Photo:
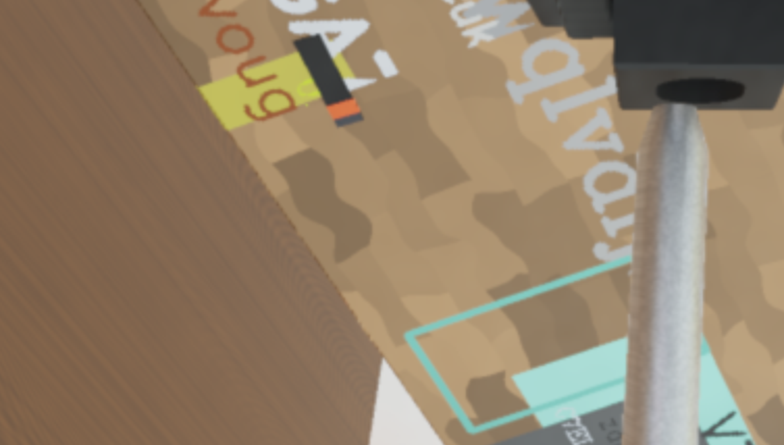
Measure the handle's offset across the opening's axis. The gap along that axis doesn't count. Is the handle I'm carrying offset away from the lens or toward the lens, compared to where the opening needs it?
It's offset toward the lens.
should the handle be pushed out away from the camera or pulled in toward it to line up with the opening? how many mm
pushed out away from the camera, 5.8 mm
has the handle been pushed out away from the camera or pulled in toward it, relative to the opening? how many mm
pulled in toward the camera, 5.8 mm
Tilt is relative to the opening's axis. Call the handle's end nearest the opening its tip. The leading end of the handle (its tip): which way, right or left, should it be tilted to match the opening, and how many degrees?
Left, 2°
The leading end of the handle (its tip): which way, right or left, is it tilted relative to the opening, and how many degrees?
Right, 2°
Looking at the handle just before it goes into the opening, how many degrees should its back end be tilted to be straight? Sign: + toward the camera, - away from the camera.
+4°
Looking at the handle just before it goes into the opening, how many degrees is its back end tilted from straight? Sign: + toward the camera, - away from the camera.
-4°
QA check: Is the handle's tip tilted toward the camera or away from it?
The tip is tilted 4° toward the camera.
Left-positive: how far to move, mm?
-2.4 mm
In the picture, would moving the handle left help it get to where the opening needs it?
No
